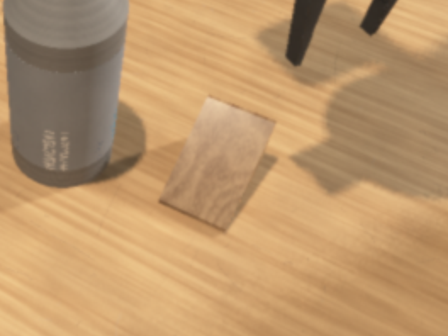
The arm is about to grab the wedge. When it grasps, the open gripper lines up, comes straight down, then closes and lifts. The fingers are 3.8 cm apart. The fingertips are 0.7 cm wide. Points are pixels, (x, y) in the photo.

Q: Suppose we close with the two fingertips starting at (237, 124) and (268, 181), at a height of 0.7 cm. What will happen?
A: It slips out as the fingers close.
